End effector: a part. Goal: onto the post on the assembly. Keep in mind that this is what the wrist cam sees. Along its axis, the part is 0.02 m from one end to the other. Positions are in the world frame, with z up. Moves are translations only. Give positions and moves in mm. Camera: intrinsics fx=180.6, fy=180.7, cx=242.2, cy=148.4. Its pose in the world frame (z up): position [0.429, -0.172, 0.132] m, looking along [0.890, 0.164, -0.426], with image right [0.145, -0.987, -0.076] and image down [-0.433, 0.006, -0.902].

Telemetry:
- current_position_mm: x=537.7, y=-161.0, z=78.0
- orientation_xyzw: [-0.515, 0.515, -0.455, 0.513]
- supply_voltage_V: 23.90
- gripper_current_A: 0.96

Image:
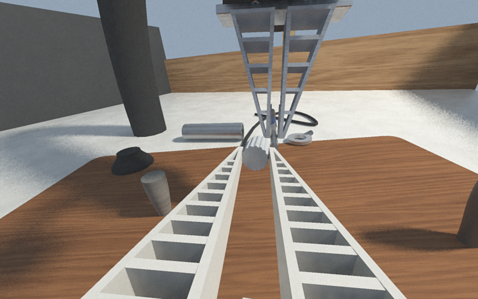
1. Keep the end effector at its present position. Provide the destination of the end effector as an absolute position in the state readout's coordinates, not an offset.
x=537.7, y=-161.0, z=78.0
